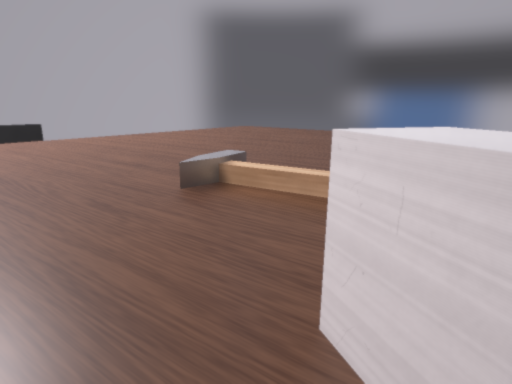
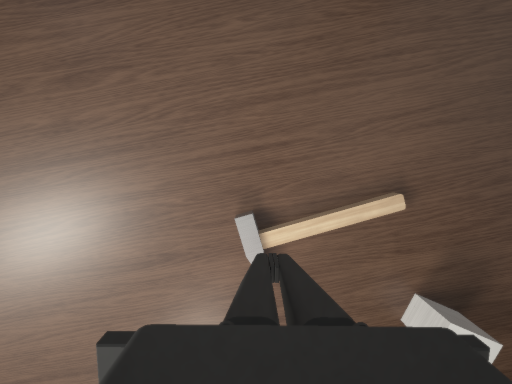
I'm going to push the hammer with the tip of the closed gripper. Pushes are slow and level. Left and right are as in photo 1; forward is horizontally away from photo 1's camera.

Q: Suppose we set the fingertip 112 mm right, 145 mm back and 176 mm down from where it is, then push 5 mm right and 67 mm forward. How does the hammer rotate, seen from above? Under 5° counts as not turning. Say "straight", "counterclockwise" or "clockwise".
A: counterclockwise
